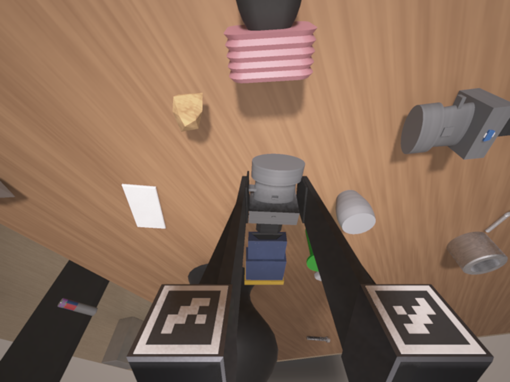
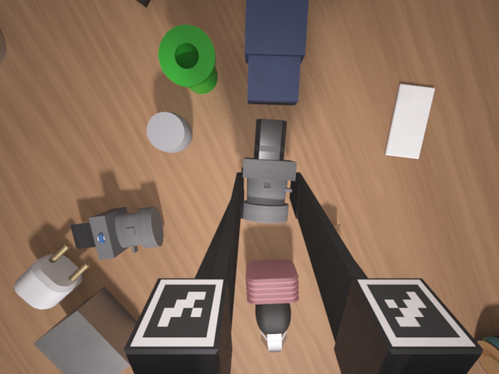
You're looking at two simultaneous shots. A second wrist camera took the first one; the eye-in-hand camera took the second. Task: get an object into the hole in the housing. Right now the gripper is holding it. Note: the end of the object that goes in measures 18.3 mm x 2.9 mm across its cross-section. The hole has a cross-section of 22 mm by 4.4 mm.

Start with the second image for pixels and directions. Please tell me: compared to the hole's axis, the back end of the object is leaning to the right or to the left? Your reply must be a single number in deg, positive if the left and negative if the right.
2

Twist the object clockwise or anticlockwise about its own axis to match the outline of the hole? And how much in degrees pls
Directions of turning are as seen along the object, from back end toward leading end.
anticlockwise, 1°

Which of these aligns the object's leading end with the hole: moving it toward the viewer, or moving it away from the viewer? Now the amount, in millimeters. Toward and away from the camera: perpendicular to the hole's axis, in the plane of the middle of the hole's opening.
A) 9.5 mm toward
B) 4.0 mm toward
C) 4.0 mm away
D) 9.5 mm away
C

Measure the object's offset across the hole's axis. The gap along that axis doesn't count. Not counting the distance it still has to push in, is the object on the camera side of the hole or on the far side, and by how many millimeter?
On the camera side, 4.0 mm.

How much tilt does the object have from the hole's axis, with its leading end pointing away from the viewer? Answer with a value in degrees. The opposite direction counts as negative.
-1

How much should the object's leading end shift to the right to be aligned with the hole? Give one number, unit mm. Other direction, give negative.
-0.3
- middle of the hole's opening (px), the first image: (267, 236)
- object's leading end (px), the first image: (268, 232)
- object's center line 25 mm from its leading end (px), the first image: (272, 207)
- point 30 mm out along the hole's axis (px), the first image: (270, 209)
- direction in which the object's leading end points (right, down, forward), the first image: [-0.06, 0.75, 0.66]
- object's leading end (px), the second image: (271, 119)
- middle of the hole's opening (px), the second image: (272, 103)
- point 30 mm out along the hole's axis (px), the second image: (269, 154)
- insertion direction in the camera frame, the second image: [0.03, -0.99, -0.16]
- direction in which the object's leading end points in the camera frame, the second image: [0.06, -0.98, -0.17]
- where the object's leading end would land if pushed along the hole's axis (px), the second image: (272, 101)
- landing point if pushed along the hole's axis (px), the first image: (267, 240)
